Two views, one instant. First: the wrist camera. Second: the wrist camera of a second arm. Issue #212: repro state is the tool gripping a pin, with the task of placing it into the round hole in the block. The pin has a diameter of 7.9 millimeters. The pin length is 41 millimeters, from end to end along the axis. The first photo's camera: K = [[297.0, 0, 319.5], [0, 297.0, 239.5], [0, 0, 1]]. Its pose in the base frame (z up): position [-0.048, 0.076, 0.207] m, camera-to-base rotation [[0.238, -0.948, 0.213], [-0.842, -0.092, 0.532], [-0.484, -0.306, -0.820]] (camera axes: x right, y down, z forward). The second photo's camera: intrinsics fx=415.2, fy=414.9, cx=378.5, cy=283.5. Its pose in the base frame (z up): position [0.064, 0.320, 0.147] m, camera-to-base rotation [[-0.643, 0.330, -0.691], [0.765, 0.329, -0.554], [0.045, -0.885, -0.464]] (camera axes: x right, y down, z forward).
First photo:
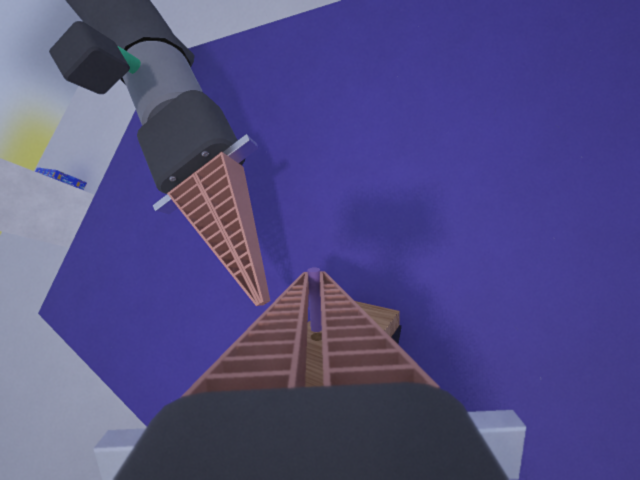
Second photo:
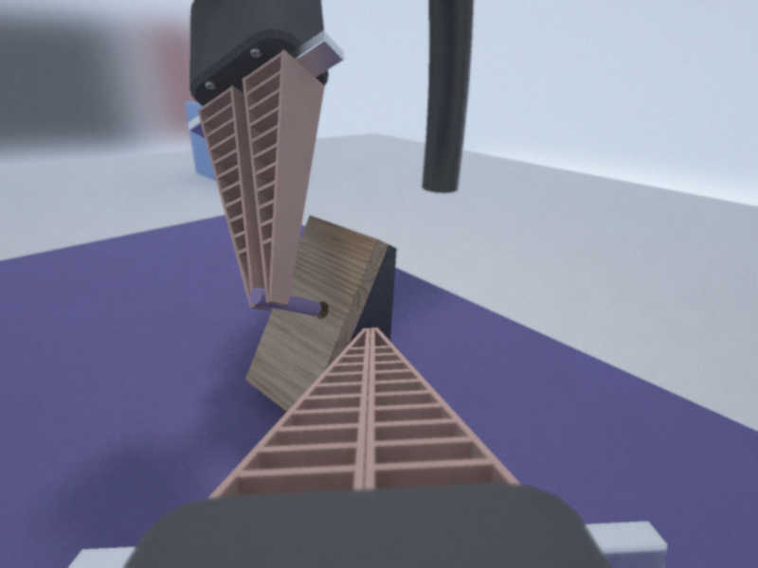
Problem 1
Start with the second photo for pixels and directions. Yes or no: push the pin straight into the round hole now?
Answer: Yes. It's lined up and straight, so guide it straight in.
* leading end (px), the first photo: (316, 328)
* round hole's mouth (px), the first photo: (317, 336)
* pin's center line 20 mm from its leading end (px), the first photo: (315, 300)
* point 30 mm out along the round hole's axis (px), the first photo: (315, 294)
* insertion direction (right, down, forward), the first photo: [0.05, 0.97, 0.24]
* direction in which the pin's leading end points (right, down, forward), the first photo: [0.04, 0.97, 0.26]
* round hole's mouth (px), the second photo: (321, 310)
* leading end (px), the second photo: (315, 308)
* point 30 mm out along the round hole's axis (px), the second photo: (282, 302)
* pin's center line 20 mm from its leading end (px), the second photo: (288, 303)
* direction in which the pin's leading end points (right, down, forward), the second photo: [0.53, 0.19, 0.83]
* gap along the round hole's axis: 5.8 mm
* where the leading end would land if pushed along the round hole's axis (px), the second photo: (322, 310)
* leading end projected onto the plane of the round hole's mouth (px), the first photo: (317, 336)
